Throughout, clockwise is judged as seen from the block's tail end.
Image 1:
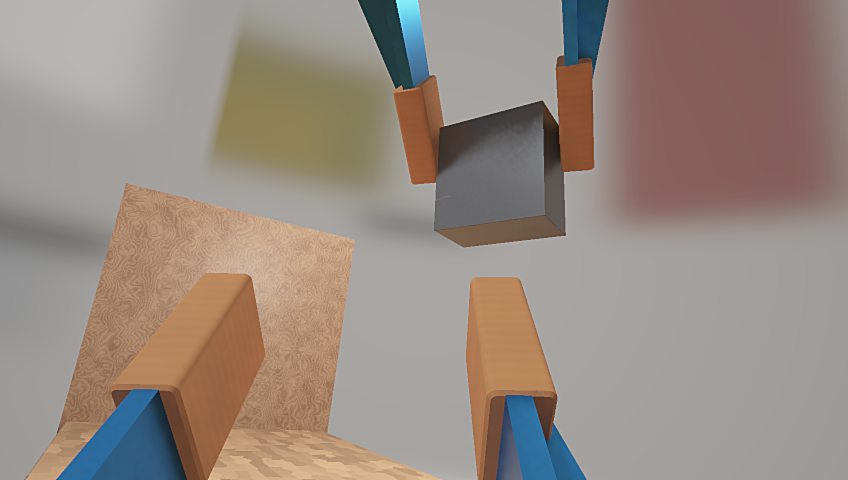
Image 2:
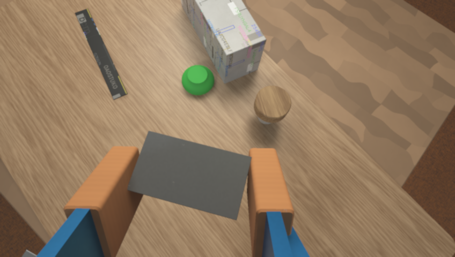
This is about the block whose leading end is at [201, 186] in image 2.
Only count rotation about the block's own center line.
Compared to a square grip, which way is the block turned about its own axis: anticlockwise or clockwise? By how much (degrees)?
14 degrees clockwise
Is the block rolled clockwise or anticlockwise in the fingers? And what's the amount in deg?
14 degrees clockwise
